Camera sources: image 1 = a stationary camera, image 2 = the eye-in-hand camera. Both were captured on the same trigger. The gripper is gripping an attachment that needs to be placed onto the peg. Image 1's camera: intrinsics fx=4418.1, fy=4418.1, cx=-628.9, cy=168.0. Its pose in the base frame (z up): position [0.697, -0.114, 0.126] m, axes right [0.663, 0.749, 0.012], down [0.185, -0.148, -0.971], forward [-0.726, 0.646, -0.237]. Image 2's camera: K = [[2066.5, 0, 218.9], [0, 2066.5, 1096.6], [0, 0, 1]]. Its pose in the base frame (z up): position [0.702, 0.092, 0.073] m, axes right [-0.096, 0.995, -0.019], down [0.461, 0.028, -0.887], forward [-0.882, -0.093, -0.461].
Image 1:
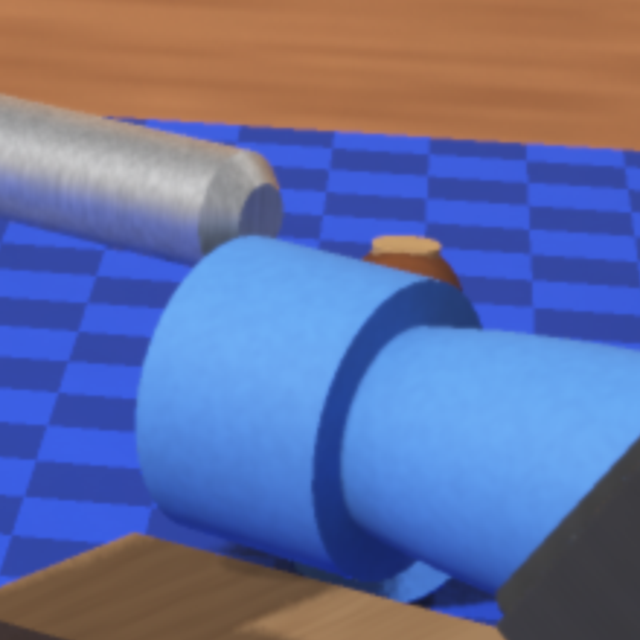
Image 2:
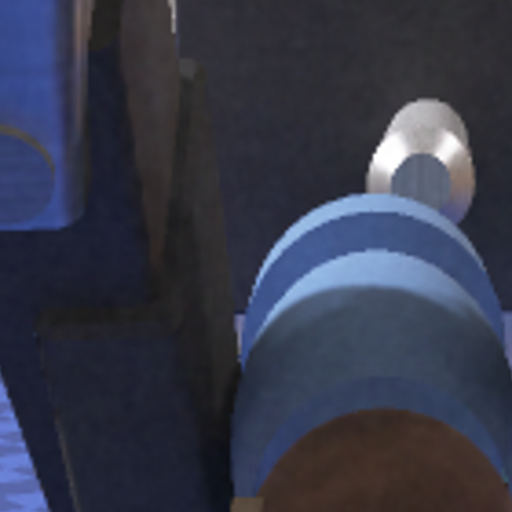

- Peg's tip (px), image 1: (261, 218)
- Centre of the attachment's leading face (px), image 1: (224, 381)
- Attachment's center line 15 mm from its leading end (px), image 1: (445, 443)
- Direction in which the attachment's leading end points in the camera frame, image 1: [-0.69, -0.20, 0.70]
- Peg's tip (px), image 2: (420, 185)
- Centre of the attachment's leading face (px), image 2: (371, 326)
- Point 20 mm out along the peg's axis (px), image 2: (417, 209)
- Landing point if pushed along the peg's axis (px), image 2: (371, 325)
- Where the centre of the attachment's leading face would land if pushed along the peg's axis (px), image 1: (217, 379)

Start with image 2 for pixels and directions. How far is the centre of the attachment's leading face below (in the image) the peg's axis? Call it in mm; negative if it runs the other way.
9.2

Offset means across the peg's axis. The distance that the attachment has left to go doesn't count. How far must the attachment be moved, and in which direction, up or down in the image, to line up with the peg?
9.2 mm up

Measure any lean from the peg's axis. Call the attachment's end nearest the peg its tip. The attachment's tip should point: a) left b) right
b

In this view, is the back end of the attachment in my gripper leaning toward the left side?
No

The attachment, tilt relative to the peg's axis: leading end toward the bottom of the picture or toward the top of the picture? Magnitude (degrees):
1 deg up

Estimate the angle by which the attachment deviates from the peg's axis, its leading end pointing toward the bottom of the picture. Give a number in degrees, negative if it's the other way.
-1
